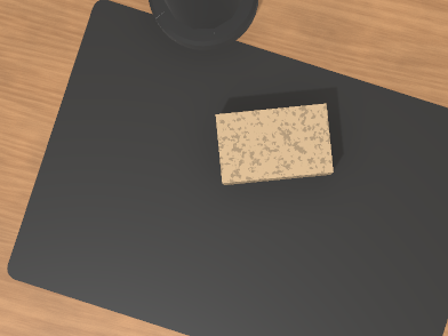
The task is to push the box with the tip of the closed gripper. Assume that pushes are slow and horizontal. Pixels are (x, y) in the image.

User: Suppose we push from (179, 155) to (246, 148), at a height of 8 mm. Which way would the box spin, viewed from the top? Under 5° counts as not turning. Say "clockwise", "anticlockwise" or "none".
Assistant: none

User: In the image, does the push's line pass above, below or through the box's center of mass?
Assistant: Through it
